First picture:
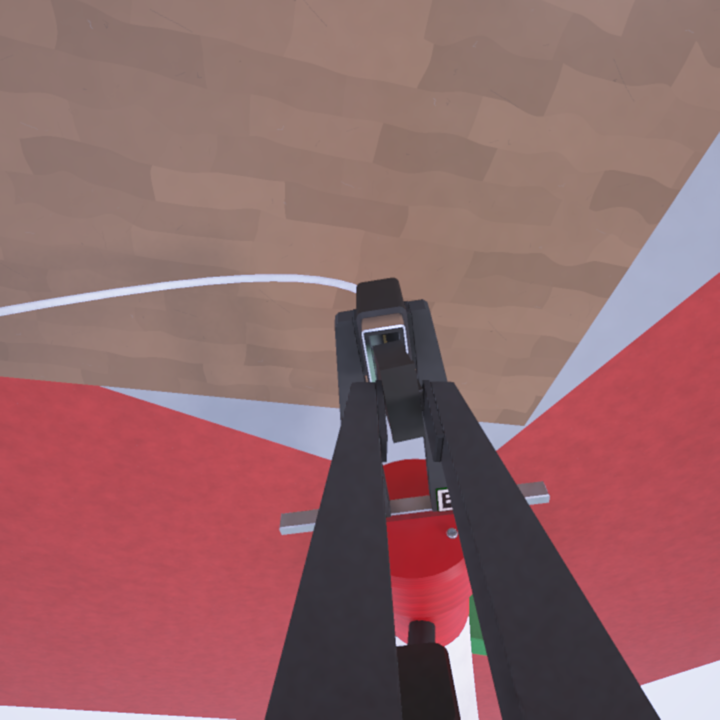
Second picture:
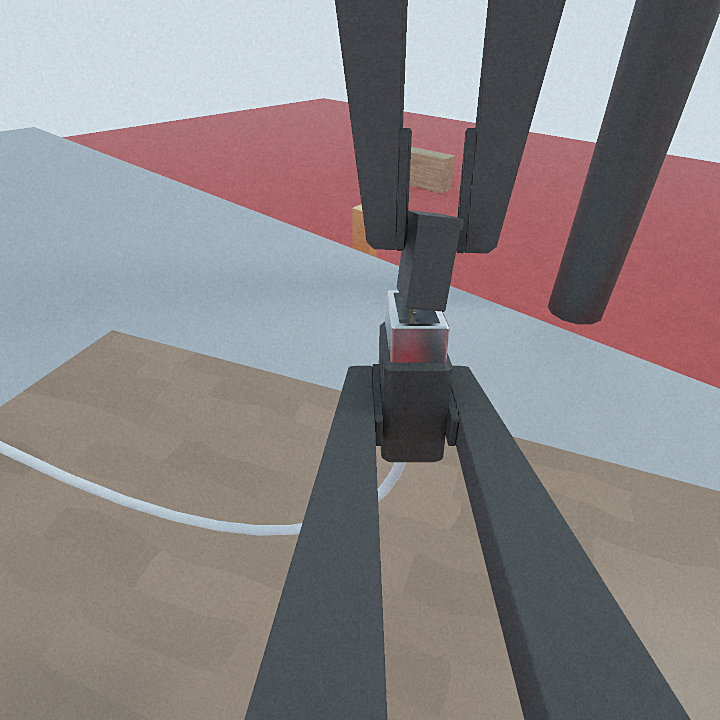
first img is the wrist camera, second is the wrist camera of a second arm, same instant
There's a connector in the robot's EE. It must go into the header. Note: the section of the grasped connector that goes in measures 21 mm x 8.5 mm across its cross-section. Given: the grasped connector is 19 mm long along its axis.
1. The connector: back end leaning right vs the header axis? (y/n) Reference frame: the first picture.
yes
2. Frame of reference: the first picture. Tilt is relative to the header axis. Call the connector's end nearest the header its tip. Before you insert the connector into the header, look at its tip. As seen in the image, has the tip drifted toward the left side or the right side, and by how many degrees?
The left side, 6 degrees
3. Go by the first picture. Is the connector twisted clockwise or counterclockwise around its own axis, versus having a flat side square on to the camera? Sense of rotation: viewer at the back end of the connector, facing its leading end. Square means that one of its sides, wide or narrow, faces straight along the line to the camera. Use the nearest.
clockwise
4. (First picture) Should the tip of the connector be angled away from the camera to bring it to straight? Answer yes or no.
no
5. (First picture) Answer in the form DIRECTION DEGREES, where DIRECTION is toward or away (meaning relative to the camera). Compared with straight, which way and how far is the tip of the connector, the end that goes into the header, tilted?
away 6
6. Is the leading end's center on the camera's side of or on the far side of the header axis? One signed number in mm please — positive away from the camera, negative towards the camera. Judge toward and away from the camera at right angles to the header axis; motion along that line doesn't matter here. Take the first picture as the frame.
+1.9
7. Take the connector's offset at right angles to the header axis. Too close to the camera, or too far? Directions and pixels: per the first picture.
Too far.
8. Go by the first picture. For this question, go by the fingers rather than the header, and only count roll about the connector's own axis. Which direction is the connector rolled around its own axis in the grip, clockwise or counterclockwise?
counterclockwise
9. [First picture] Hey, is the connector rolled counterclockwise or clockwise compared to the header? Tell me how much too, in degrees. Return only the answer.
counterclockwise, 1°
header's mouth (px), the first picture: (388, 364)
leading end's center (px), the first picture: (391, 374)
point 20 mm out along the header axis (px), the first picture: (393, 403)
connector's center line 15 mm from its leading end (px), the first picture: (400, 397)
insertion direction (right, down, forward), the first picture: [-0.01, -0.51, 0.86]
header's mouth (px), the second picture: (414, 306)
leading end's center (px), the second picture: (418, 299)
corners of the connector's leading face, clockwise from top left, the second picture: (396, 288), (429, 291), (445, 312), (405, 308)
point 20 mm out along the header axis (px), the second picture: (419, 220)
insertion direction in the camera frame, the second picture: [0.00, 0.89, 0.45]
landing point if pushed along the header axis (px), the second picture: (417, 309)
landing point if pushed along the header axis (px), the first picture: (390, 369)
